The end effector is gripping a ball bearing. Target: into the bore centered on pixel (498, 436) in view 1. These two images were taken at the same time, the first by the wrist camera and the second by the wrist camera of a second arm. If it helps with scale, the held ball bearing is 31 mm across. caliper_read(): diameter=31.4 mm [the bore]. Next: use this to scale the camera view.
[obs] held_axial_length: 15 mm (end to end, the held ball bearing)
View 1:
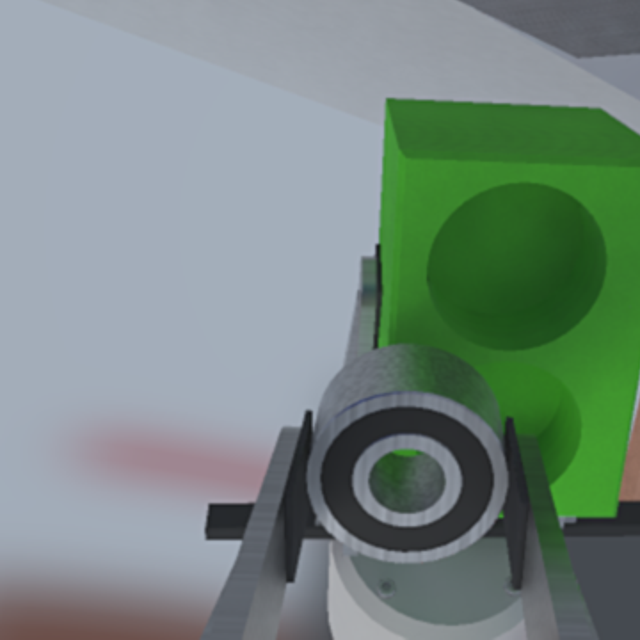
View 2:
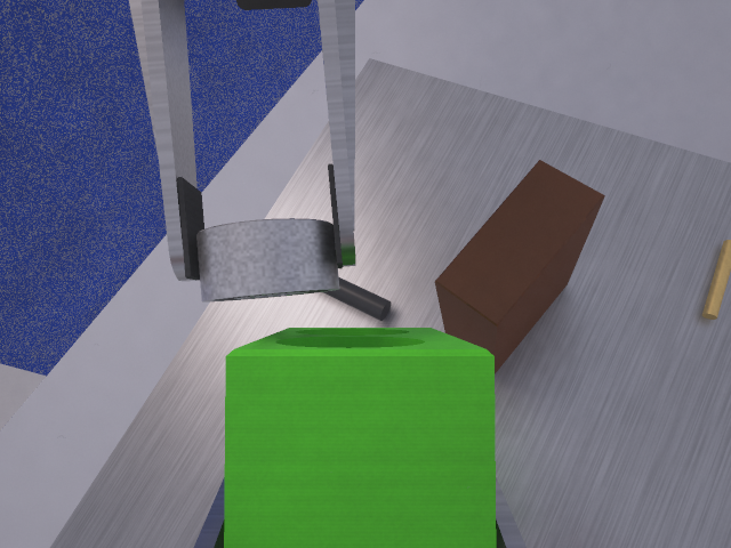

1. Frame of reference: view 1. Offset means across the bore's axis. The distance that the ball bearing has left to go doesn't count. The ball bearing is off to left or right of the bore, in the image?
Left
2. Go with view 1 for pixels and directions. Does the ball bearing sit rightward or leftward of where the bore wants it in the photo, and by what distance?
Leftward, 15.1 mm
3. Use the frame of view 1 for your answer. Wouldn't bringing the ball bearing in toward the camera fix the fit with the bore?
No
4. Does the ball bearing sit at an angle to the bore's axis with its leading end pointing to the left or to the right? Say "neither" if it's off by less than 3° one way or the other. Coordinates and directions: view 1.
Right
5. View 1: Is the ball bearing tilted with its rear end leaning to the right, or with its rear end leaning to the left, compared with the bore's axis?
Left
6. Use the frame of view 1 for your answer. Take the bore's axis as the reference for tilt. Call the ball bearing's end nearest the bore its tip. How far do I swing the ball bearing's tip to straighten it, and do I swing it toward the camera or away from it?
1.8°, toward the camera
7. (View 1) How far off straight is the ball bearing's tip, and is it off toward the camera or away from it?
1.8°, away from the camera
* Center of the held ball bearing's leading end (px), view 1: [408, 426]
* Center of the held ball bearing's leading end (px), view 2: [272, 295]
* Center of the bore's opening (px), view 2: [350, 341]
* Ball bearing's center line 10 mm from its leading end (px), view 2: [268, 252]
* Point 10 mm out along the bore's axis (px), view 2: [350, 293]
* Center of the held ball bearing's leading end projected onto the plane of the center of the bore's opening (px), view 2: [272, 338]
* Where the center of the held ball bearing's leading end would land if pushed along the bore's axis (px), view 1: [404, 395]
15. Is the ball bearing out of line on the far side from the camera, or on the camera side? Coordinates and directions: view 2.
On the far side from the camera, 10.2 mm.
